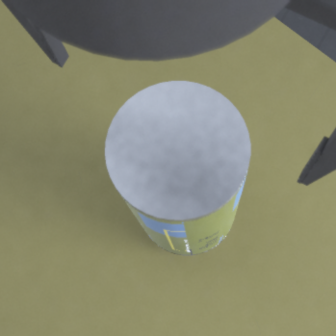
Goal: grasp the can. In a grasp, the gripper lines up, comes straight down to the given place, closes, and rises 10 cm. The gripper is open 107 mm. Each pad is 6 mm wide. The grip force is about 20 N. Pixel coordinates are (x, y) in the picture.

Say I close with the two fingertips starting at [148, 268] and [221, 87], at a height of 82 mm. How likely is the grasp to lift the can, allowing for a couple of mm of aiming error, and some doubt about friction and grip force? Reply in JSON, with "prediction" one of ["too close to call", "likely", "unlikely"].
{"prediction": "likely"}
